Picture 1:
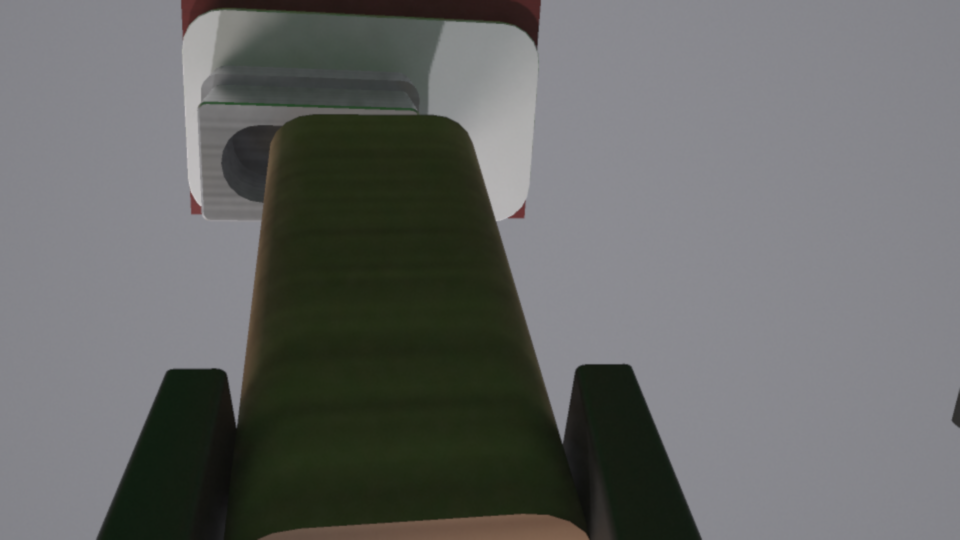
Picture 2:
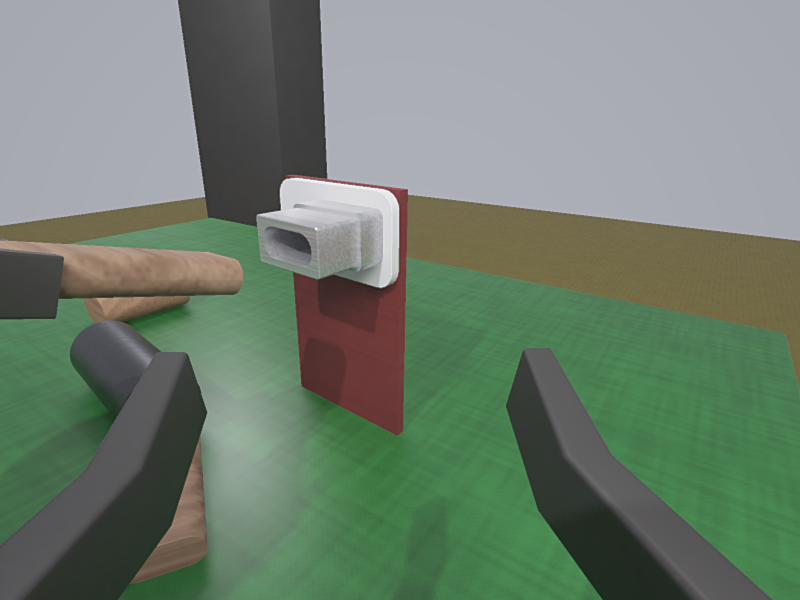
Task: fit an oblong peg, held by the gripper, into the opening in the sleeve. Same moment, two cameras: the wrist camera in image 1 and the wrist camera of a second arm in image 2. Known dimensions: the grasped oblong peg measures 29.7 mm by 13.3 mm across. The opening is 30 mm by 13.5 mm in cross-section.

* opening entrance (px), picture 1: [311, 165]
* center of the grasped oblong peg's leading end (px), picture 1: [373, 156]
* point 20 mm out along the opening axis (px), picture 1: [309, 194]
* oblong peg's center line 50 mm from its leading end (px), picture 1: [394, 384]
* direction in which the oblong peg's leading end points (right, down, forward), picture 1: [-0.14, -0.56, 0.82]
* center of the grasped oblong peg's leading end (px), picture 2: [219, 272]
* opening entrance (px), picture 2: [286, 246]
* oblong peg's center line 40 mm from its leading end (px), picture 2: [101, 270]
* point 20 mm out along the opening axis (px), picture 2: [242, 256]
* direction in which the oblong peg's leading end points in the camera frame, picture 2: [0.59, -0.03, 0.81]
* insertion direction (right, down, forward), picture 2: [0.62, -0.28, 0.73]
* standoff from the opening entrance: 24.8 mm
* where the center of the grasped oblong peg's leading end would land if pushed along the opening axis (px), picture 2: [273, 258]
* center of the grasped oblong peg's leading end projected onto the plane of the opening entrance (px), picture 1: [365, 126]

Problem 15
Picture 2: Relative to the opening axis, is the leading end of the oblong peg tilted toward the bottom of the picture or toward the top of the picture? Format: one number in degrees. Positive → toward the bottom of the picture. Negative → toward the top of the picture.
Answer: 14

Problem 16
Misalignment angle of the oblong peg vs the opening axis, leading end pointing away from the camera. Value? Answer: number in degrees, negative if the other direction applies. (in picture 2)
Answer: 5

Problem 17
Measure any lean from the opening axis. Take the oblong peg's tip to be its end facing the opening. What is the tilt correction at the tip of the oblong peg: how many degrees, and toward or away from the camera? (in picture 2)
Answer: 5° toward the camera

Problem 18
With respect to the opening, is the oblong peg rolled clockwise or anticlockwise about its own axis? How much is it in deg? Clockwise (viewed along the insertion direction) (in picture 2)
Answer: anticlockwise, 2°

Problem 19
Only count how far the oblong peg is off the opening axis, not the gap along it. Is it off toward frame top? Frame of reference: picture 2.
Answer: No

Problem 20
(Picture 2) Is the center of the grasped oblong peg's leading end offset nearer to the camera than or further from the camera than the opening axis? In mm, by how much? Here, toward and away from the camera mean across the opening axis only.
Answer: further, 11.0 mm

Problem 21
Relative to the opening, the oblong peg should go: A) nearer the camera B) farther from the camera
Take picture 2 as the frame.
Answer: A

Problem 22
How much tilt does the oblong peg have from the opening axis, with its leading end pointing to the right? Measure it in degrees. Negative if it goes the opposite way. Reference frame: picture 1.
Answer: 1

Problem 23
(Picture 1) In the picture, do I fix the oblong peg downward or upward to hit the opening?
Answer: Fix it downward in the picture.

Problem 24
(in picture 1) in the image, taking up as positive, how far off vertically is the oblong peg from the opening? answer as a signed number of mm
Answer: +6.5 mm
